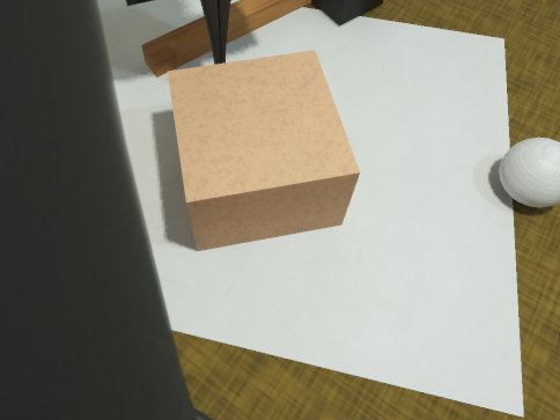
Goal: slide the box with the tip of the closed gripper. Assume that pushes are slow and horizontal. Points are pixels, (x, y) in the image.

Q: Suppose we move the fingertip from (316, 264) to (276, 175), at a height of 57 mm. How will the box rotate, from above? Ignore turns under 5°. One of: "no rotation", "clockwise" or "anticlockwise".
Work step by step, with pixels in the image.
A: In the image, it goes mostly up.
The center of mass is at (256, 149). Projected to the push's height, it's at (256, 133).
The push's line passes through the center of mass.
Pushing up, through the center of mass, slides it with almost no turn.
Answer: no rotation
